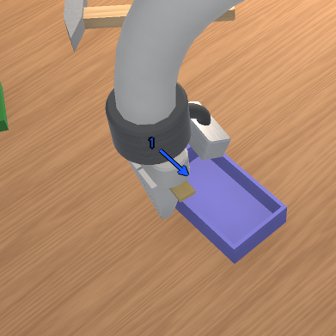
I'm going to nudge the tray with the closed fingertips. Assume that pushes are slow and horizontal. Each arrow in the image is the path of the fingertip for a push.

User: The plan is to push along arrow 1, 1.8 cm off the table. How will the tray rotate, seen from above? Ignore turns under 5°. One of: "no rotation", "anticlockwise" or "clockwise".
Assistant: no rotation
